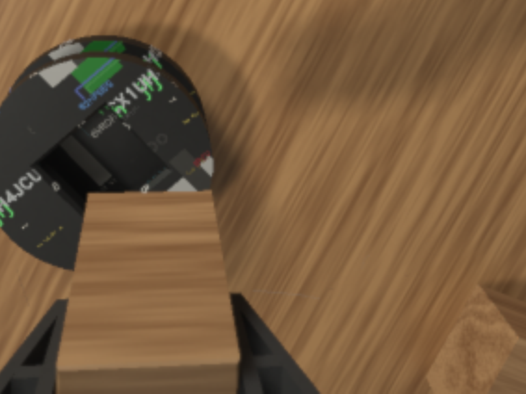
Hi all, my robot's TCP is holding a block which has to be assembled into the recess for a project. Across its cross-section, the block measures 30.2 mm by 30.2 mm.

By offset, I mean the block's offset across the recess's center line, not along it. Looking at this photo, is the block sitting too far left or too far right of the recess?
It's sitting too far right.
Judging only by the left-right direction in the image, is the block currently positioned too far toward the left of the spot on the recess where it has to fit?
No
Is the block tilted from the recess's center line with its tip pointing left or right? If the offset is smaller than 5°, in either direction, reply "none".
none
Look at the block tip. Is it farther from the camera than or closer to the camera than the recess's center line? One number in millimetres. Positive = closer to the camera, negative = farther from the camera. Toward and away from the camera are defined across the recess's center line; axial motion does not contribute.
+15.3
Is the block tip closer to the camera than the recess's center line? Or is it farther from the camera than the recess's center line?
Closer
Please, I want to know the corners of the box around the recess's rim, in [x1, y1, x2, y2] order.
[36, 107, 166, 227]
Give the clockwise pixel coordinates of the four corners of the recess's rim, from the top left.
(36, 166), (105, 107), (166, 170), (98, 227)
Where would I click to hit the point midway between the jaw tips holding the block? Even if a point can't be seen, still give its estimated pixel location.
(149, 312)
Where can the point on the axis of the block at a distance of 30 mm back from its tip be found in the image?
(149, 343)
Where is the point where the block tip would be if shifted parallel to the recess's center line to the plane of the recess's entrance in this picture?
(151, 131)
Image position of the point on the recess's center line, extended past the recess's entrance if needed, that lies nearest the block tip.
(79, 297)
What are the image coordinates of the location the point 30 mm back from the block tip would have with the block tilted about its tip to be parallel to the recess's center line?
(148, 342)
